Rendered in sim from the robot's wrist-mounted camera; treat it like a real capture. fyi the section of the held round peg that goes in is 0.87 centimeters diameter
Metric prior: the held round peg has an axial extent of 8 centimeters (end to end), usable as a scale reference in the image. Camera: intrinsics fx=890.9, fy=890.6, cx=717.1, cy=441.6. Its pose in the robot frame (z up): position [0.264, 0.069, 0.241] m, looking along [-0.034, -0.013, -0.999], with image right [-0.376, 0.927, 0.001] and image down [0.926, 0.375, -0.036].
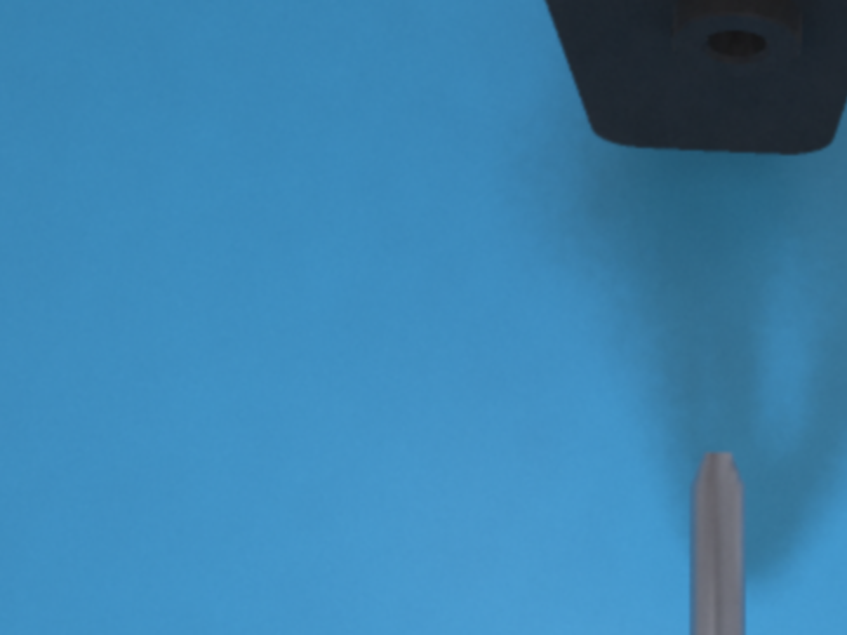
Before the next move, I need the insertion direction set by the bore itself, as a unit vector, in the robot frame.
[-0.94, -0.33, 0.00]
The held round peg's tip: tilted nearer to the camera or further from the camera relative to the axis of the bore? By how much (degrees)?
Nearer, 2°
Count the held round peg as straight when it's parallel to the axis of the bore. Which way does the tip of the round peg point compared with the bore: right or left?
Left
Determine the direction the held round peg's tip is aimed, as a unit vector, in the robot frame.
[-0.93, -0.38, 0.04]
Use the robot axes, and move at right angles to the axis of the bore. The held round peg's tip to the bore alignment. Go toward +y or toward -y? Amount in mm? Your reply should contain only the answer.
0 mm
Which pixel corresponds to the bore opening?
(736, 48)
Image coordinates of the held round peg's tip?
(717, 452)
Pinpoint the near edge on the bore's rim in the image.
(737, 33)
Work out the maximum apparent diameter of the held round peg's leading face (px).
29 px
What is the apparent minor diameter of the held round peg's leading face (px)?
1 px
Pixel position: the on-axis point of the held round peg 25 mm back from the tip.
(717, 616)
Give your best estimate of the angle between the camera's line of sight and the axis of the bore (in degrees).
64°
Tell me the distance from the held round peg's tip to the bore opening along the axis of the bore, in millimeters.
63 mm
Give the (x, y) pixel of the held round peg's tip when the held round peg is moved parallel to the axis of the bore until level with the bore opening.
(736, 47)
